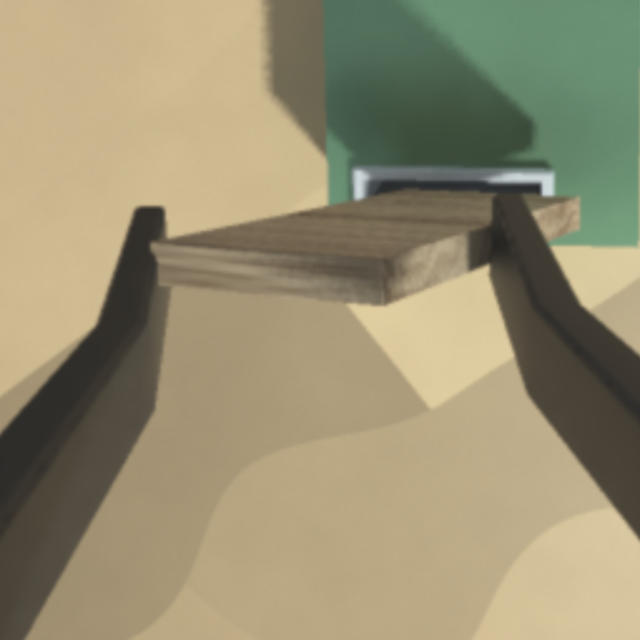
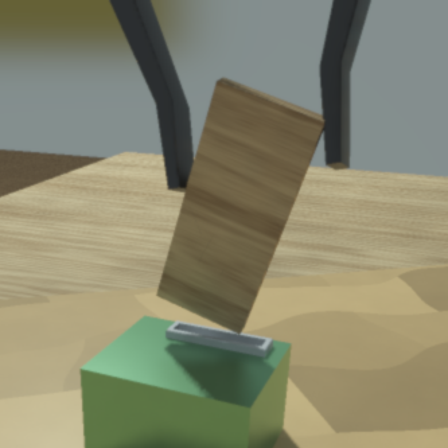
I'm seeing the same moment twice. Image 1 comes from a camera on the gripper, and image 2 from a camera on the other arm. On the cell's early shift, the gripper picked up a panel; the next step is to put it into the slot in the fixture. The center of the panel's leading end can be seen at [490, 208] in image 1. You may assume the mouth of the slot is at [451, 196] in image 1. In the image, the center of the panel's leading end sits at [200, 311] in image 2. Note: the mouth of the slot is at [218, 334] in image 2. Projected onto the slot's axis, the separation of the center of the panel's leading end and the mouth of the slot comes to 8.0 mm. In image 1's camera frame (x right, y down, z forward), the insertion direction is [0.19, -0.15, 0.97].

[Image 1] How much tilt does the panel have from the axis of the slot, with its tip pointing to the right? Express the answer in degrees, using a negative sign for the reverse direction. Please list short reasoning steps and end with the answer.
Tip at [490, 208]
50 mm back along its center line: [379, 239]
If it were straight, that would be at [471, 282]
The difference has a component of 94.5 px to the left
At about 6.23 px/mm, that's 94.5 / 6.23 = 15.2 mm
Its rear end leans asin(15.2 / 50) = 18° that way, so its tip points to the right
=> 18
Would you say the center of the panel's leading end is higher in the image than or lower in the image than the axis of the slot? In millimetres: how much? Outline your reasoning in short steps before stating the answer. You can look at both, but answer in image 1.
Tip at [490, 208], slot at [451, 196]
Gap along the axis ≈ 8.0 mm
Pushed straight in, it lands at [492, 199]
Its miss has a component of 1.3 px toward the bottom of the picture
Scale that way ≈ 4.73 px/mm
Offset = 1.3 / 4.73 = 0.3 mm
=> Lower, 0.3 mm
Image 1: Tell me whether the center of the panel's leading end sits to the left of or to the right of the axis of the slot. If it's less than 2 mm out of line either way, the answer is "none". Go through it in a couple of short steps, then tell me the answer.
Tip at [490, 208], slot at [451, 196]
Gap along the axis ≈ 8.0 mm
Pushed straight in, it lands at [492, 199]
Its miss has a component of 41.1 px to the right
Scale that way ≈ 4.86 px/mm
Offset = 41.1 / 4.86 = 8.5 mm
=> Right
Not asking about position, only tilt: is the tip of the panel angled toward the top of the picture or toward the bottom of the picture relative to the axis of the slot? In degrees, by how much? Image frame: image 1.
Down, 6 degrees
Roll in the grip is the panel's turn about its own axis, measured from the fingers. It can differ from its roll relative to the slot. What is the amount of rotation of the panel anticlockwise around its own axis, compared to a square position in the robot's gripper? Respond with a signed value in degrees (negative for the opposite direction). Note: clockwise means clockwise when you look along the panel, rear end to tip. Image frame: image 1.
-2
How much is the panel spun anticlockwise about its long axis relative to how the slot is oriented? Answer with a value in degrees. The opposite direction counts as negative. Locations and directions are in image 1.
2
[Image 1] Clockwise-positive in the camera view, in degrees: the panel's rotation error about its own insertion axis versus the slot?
-2°
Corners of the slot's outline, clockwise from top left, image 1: [362, 179], [542, 182], [542, 213], [363, 209]
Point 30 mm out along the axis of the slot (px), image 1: [436, 233]
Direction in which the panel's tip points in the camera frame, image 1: [0.47, -0.02, 0.88]
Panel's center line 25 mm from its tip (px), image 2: [217, 259]
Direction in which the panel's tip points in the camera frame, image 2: [-0.23, 0.76, 0.60]
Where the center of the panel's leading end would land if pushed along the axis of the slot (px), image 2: [199, 329]
